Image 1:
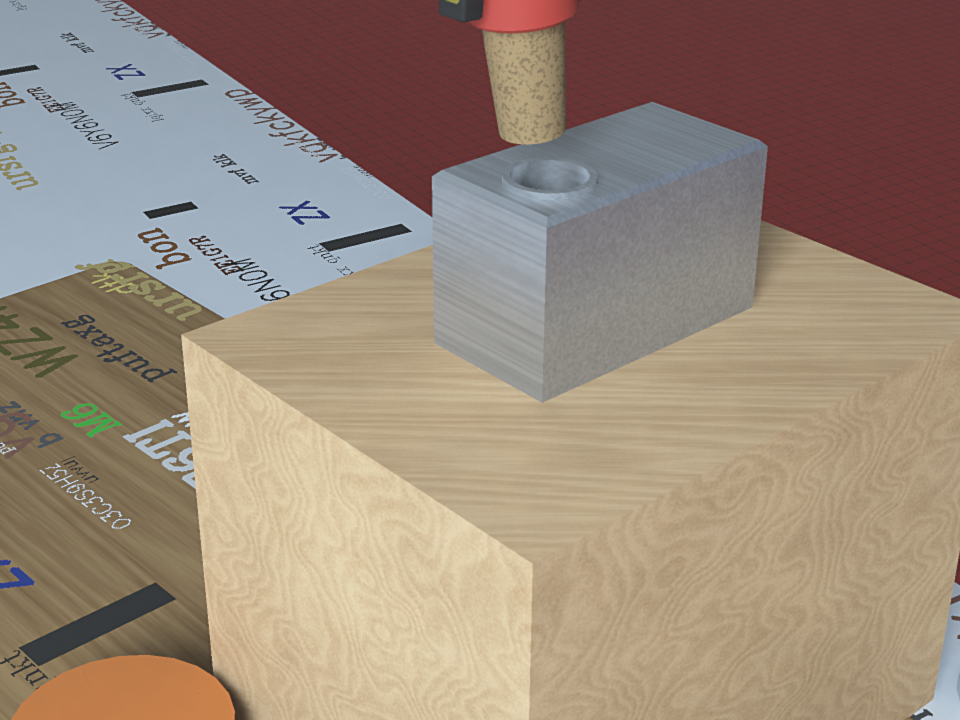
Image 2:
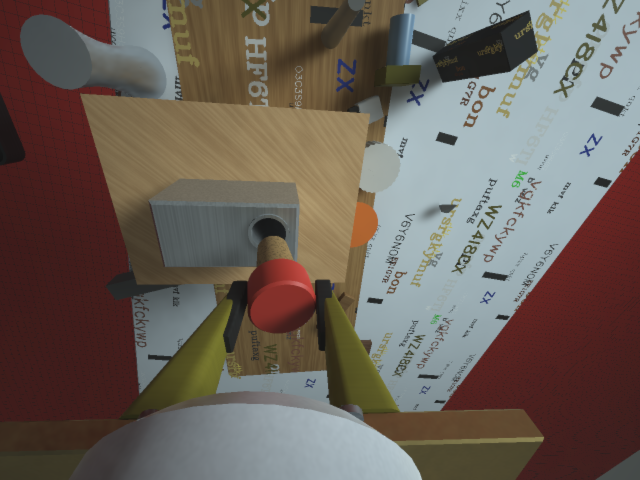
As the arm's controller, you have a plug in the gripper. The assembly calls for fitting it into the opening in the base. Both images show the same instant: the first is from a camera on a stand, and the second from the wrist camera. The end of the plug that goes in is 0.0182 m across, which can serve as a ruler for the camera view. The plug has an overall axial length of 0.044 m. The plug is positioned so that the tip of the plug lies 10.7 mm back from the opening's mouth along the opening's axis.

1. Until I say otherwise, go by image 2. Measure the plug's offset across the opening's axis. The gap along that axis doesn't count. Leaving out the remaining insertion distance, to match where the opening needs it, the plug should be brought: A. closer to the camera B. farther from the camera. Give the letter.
A
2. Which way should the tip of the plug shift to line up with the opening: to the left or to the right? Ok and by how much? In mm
2.7 mm left
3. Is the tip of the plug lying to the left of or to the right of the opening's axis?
right
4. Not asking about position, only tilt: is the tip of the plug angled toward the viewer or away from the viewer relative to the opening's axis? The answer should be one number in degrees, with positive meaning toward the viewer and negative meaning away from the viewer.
1
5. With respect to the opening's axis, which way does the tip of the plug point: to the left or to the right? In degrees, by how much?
7° left
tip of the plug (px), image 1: [532, 129]
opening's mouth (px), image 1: [549, 174]
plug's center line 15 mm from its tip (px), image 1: [527, 68]
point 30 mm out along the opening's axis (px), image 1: [553, 50]
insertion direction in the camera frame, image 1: [0.00, 0.88, 0.48]
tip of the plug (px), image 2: [272, 249]
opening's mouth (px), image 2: [268, 234]
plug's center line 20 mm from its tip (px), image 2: [276, 271]
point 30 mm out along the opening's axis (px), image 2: [265, 263]
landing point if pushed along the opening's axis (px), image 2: [273, 239]
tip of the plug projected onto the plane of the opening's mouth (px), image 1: [531, 173]
